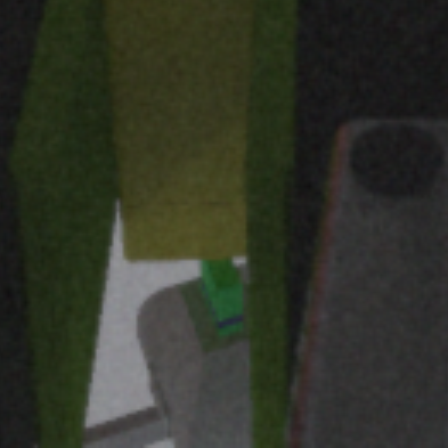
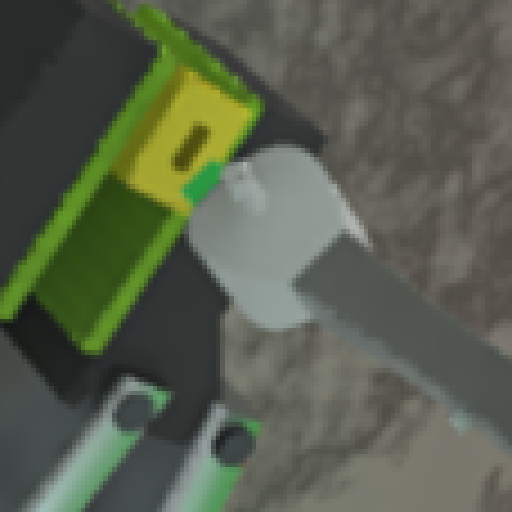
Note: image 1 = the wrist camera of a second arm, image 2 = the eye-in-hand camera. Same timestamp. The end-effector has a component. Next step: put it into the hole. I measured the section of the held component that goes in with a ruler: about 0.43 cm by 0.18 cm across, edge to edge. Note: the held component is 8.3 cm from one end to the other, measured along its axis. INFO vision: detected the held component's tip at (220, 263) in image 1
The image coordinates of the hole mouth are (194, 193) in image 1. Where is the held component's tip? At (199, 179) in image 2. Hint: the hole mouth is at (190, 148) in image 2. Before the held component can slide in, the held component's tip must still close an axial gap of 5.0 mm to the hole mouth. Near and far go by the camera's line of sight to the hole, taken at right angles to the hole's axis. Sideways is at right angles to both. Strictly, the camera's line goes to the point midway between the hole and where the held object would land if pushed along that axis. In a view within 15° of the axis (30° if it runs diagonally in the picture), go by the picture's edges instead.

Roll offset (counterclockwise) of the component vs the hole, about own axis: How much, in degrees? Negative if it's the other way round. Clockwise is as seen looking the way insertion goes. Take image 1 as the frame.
-18.5
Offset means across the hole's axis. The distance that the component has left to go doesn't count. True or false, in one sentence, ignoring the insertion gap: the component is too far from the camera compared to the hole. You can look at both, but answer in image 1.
False, it is not too far from the camera.
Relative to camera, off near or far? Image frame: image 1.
Near
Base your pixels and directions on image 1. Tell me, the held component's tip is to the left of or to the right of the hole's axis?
right
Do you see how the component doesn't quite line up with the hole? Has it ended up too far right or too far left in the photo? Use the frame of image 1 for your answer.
It's ended up too far right.
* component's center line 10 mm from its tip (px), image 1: (224, 359)
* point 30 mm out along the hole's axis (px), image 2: (393, 294)
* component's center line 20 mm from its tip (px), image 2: (334, 278)
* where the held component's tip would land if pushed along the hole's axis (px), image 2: (169, 157)
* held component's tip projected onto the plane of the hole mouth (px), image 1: (218, 212)
